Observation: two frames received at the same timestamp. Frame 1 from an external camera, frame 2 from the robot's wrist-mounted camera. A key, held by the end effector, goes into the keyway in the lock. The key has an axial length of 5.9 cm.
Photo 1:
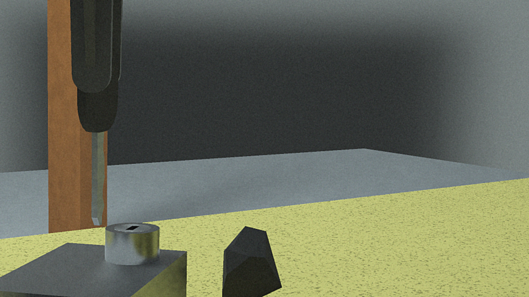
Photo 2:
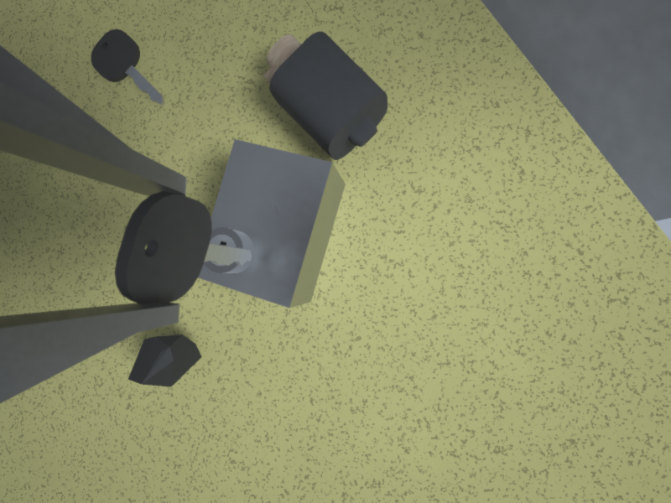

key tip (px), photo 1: (98, 224)
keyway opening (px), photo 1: (132, 228)
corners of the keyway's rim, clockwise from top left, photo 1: (125, 229), (132, 225), (139, 226), (132, 230)
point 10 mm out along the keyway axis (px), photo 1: (132, 198)
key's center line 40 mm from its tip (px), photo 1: (98, 106)
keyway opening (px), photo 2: (221, 250)
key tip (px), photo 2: (248, 258)
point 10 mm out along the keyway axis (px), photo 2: (207, 248)
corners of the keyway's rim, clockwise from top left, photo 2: (220, 240), (226, 242), (221, 259), (215, 257)
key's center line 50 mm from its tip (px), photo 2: (157, 248)
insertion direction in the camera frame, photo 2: [0.18, 0.07, 0.98]
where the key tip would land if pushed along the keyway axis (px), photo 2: (249, 258)
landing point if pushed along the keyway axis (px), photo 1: (98, 225)

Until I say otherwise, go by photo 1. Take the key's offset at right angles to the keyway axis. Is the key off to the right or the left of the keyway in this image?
The left

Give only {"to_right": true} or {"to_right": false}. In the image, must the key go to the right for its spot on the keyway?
{"to_right": true}

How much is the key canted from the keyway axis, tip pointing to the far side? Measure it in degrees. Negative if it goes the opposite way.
-0.3

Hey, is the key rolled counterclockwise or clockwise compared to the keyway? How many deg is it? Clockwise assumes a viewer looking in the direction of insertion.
clockwise, 0.1°

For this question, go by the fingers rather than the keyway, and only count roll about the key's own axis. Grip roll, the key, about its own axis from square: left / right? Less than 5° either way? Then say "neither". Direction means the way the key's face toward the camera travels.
left

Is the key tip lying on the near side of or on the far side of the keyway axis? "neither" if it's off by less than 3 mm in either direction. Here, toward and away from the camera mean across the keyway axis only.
far side

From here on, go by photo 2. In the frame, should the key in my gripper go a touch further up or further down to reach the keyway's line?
up

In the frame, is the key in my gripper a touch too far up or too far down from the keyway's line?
down
